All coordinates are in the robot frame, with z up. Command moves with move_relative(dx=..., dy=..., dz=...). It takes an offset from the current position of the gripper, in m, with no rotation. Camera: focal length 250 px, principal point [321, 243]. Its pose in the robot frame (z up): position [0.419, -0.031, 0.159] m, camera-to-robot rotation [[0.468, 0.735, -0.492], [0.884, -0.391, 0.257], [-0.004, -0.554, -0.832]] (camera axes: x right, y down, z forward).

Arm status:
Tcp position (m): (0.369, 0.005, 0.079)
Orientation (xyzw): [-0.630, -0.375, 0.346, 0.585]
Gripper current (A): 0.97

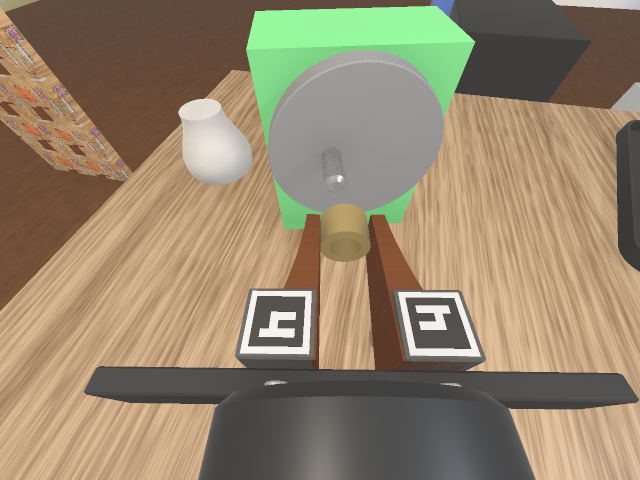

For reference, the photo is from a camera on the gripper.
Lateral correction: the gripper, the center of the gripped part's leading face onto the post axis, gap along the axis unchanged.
move_relative(dx=0.000, dy=-0.001, dz=-0.002)
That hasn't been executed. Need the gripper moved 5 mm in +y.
move_relative(dx=0.000, dy=0.005, dz=0.000)
